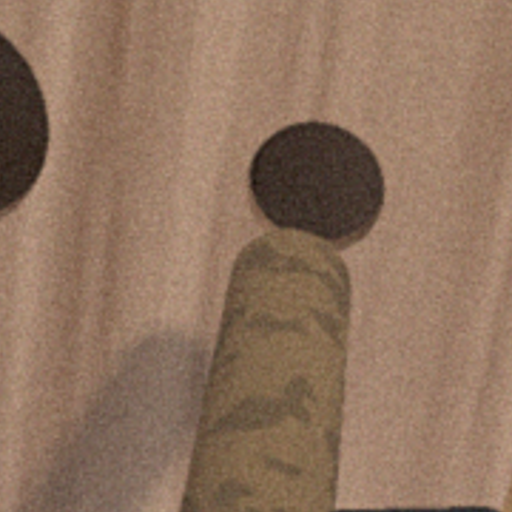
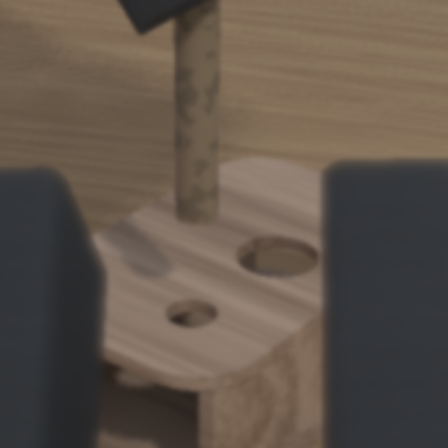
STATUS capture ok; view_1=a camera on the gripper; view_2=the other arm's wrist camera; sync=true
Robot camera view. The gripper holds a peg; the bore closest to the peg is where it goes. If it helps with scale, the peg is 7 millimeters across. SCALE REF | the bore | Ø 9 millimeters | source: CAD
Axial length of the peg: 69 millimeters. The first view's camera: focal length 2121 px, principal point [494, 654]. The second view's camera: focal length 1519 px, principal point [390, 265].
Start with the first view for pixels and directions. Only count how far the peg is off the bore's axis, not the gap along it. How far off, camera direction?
1 mm too close to the camera.
